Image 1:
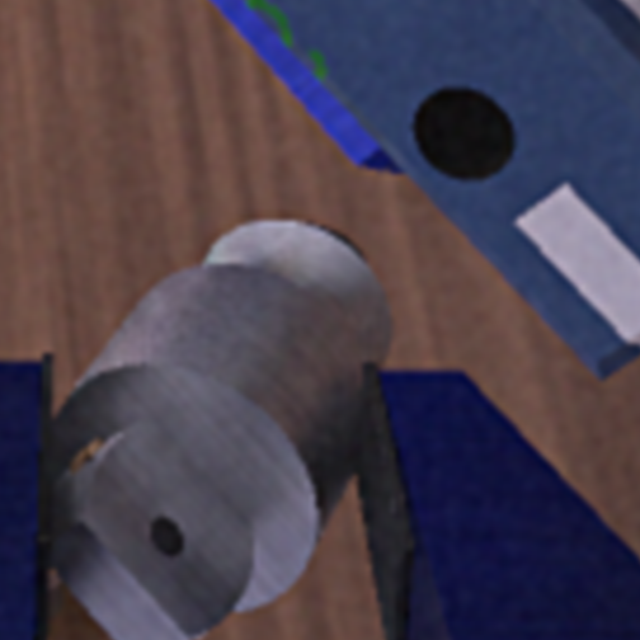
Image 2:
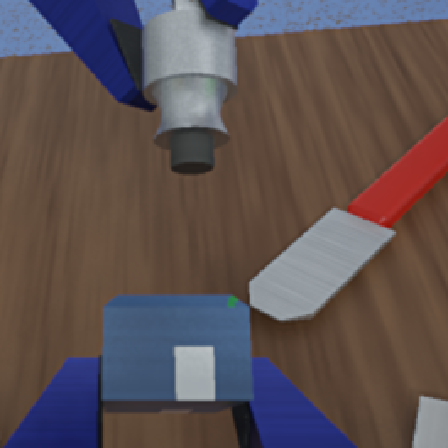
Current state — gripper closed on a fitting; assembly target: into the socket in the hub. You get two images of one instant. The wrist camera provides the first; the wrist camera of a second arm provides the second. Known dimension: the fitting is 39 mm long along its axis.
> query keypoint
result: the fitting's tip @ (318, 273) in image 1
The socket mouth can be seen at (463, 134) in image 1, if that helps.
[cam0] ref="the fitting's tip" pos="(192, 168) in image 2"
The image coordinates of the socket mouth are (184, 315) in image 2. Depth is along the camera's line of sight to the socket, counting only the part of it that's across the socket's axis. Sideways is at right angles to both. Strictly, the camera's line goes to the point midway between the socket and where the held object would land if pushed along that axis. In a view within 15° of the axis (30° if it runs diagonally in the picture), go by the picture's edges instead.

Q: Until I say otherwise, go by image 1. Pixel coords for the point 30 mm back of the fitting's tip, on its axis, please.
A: (168, 506)

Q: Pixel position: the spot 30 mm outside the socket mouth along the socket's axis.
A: (354, 317)

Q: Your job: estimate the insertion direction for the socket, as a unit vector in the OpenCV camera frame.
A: [0.39, -0.35, 0.85]

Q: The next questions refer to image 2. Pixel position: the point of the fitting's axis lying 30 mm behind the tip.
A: (187, 22)

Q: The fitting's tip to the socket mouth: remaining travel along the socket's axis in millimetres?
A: 26.8 mm

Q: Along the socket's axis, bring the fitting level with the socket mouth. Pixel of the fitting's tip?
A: (196, 312)

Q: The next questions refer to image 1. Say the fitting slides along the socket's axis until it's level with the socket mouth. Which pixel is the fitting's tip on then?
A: (419, 116)

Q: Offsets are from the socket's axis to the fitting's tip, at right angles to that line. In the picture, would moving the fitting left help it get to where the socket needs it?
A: No

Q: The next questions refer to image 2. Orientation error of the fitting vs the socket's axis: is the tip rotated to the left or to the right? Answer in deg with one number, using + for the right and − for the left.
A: 0.0

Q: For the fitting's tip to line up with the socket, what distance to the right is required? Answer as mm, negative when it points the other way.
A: -2.2
